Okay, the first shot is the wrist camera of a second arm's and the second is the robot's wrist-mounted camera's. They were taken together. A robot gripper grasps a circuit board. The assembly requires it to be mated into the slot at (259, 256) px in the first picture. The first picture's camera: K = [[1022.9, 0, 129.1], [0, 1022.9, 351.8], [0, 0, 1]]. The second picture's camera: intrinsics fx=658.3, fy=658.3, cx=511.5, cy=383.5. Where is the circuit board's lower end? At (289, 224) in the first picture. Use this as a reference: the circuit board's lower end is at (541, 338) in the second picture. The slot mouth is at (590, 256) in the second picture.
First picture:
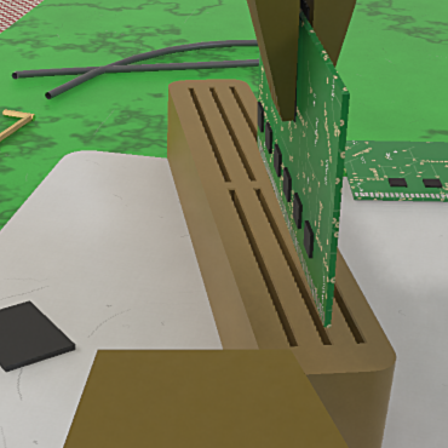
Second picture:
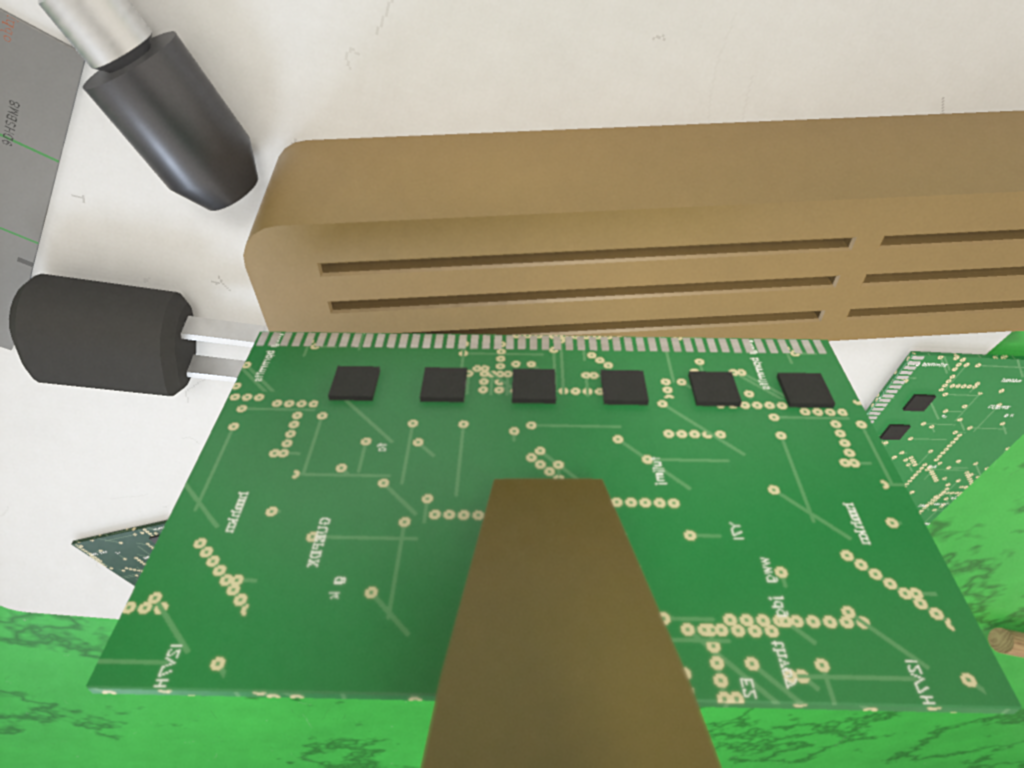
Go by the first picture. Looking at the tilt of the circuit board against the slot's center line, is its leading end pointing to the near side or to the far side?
far side
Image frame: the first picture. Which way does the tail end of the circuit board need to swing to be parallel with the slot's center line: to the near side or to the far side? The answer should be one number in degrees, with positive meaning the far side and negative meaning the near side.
5.6
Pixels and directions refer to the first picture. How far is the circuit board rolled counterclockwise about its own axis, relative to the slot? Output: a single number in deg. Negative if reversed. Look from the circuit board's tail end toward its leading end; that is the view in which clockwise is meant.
-0.8
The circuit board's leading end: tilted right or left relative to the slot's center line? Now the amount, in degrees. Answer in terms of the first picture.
right, 2.3°
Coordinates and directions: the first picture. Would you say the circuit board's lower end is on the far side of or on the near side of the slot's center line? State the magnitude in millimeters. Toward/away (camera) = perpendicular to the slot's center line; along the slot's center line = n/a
near side, 9 mm
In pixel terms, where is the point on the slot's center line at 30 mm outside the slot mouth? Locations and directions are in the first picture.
(266, 161)
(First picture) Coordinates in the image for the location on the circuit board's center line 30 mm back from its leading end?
(293, 125)
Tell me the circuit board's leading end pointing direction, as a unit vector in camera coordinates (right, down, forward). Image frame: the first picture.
[0.06, 0.78, 0.62]
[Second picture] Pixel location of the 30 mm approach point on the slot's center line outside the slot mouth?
(619, 372)
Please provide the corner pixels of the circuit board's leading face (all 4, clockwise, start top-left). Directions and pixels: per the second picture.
(274, 330), (812, 338), (809, 345), (276, 338)
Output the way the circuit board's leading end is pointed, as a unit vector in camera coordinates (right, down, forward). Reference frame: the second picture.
[0.02, -0.68, 0.74]
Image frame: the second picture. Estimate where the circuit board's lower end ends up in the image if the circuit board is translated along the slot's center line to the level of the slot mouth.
(533, 283)
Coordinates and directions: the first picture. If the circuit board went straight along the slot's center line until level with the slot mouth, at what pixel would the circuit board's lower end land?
(284, 272)
